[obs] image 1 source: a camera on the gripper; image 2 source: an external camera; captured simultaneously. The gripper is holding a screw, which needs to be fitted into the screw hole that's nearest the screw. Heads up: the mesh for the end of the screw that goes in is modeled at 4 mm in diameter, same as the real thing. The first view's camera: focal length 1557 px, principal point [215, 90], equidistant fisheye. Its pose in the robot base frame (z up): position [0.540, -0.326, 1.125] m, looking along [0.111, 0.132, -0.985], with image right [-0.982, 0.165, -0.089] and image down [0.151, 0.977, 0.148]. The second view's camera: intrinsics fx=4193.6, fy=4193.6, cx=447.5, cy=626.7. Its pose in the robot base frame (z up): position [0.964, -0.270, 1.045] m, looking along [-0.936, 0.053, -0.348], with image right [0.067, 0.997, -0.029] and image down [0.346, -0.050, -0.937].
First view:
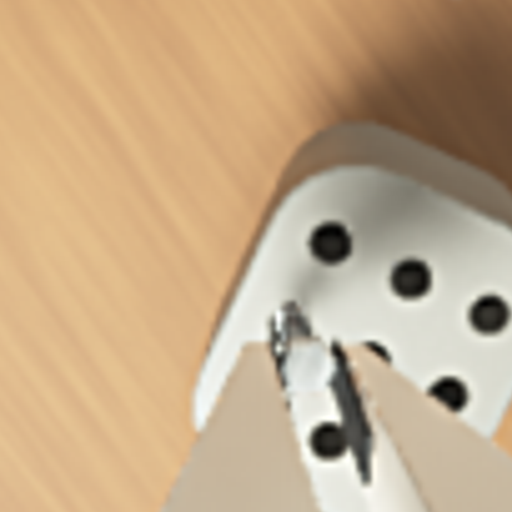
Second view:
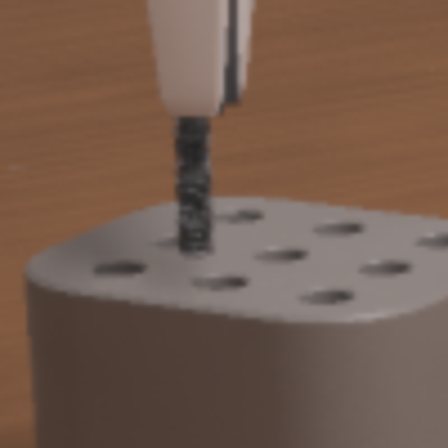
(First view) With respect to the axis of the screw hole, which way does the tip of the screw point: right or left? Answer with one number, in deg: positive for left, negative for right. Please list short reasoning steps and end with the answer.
Tip at [291, 314]
20 mm back along its center line: [306, 365]
If it were straight, that would be at [284, 365]
The difference has a component of 22.0 px right
At about 8.72 px/mm, that's 22.0 / 8.72 = 2.5 mm
Its back end leans asin(2.5 / 20) = 7° that way, so its tip points left
Final answer: 7
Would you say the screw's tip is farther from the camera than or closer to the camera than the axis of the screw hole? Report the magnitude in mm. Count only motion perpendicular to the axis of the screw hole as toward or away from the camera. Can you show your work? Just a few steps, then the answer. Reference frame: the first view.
The first view: tip at [291, 314], screw hole at [290, 326]
The second view: tip at [195, 254], screw hole at [220, 281]
Let g be the gap along the axis, d the offset away from the first view's camera, and s the offset to the right in the first view
s ≈ -0.1 mm
In the first view it looks -1.5 mm out along the axis: 0.3 g + 0.95 d = -1.5
In the second view it looks 2.9 mm out along the axis: 0.96 g - 0.08 d + 0.26 s = 2.9
Solving: g = 2.8 mm, d = -2.5 mm
Final answer: Closer, 2.5 mm
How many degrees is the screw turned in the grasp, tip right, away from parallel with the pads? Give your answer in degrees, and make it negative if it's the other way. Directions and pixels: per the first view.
0
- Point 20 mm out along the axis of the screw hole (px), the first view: [283, 377]
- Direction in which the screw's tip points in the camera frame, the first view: [-0.04, -0.15, 0.99]
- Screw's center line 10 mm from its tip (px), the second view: [192, 154]
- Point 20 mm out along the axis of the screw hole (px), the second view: [210, 85]
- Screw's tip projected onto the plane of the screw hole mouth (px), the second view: [196, 281]
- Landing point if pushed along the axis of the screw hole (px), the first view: [292, 308]
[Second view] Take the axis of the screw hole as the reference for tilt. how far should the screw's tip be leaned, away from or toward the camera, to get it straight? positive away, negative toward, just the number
+7°
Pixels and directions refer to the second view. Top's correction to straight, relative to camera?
7° toward the camera.
